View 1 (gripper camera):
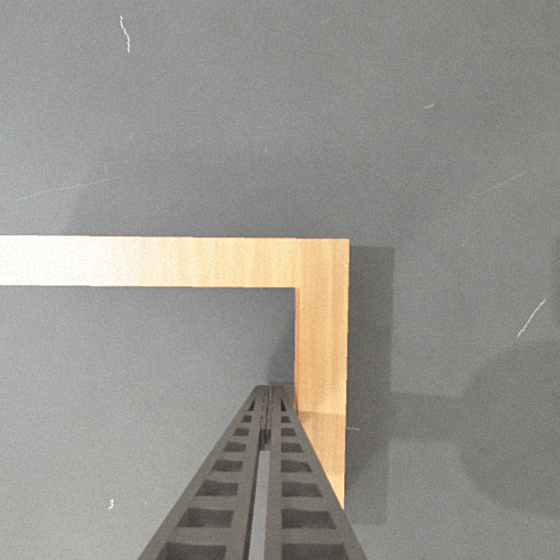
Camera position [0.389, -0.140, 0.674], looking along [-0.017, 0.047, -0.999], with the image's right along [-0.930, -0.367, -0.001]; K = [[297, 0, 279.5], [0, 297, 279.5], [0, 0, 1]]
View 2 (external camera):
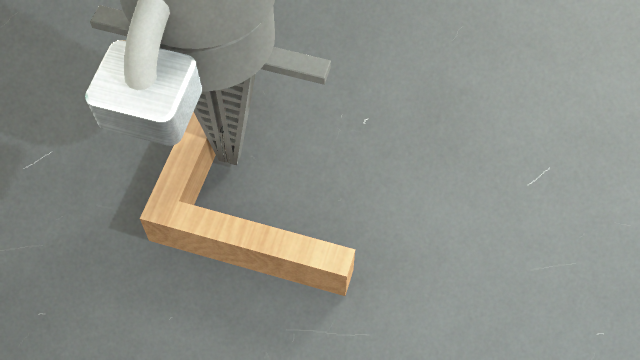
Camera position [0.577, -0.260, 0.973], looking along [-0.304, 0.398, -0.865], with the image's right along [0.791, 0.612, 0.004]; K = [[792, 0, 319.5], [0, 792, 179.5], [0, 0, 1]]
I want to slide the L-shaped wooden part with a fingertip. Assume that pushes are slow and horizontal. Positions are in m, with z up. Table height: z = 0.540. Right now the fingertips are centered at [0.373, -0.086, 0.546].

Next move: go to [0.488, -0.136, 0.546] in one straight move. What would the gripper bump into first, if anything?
The L-shaped wooden part
